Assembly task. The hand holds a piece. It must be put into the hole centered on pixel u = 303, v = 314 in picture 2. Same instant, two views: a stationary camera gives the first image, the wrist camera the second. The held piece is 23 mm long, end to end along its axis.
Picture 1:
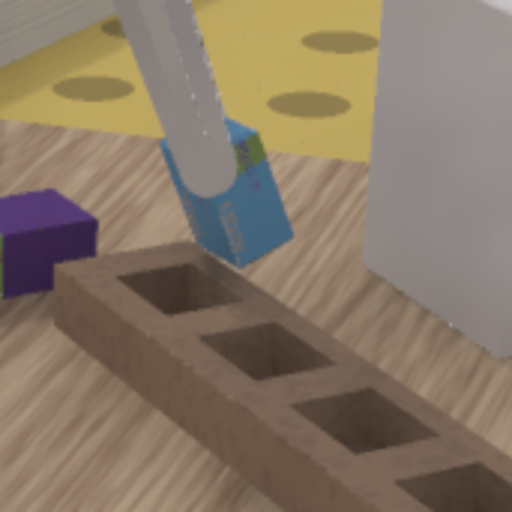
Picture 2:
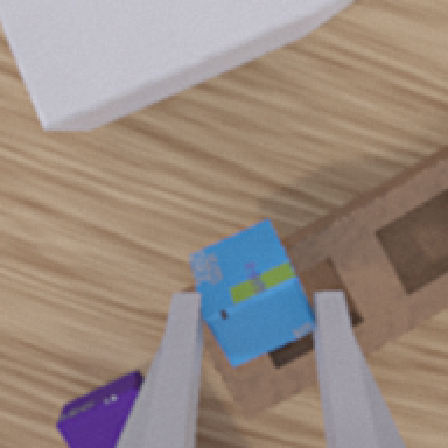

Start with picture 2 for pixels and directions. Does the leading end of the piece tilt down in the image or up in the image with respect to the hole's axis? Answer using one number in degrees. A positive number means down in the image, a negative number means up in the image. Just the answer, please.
-21
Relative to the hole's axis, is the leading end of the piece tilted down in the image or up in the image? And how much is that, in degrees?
21° up
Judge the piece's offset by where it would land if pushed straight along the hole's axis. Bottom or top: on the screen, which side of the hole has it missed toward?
top
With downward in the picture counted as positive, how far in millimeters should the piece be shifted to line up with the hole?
+12.4 mm
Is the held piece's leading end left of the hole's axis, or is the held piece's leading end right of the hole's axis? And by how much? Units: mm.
12.9 mm left
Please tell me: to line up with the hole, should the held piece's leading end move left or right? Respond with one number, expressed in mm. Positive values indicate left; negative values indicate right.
-12.9
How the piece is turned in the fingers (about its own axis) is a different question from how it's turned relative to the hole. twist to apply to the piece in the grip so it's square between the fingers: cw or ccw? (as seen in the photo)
cw
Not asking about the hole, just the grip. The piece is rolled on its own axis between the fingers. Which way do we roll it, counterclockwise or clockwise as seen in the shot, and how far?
Clockwise, 23°
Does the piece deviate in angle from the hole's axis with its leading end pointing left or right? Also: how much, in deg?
5° left
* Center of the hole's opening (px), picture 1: (179, 288)
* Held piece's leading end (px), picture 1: (246, 244)
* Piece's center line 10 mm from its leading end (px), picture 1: (229, 197)
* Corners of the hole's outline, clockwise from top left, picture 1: (113, 276), (190, 262), (246, 301), (167, 316)
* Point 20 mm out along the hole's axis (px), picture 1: (183, 182)
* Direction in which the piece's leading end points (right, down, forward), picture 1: [0.37, 0.75, 0.55]
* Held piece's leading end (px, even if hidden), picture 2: (240, 259)
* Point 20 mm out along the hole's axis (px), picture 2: (321, 338)
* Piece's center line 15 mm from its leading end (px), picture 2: (255, 300)
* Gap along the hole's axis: 3.8 mm
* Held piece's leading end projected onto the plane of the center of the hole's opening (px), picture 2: (238, 256)
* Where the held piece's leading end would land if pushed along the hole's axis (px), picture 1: (245, 263)
